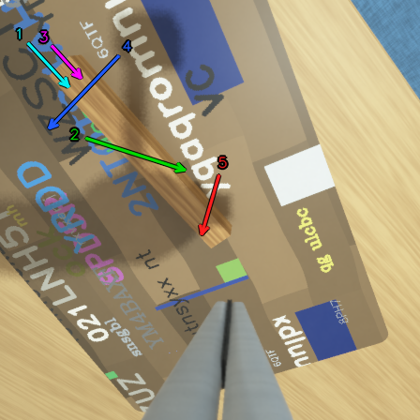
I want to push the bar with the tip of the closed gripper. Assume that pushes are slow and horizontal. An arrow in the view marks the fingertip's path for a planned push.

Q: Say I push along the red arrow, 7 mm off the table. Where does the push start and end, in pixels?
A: From [218, 175] to [201, 233]

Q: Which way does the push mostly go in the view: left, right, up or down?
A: down

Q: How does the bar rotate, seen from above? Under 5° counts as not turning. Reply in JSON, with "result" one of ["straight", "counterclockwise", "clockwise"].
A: {"result": "clockwise"}
